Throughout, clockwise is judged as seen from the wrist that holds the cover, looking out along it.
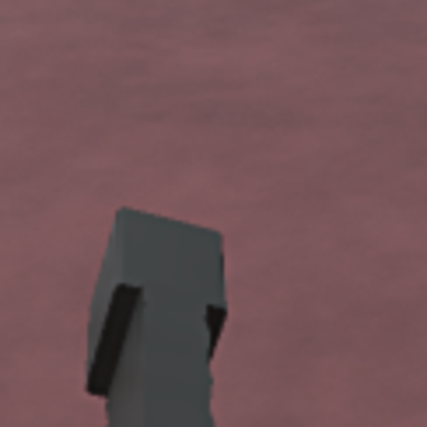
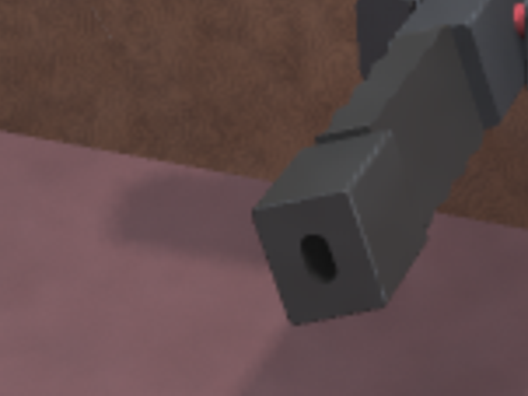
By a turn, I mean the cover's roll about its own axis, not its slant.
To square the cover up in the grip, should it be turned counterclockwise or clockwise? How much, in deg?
Counterclockwise, 15.5°
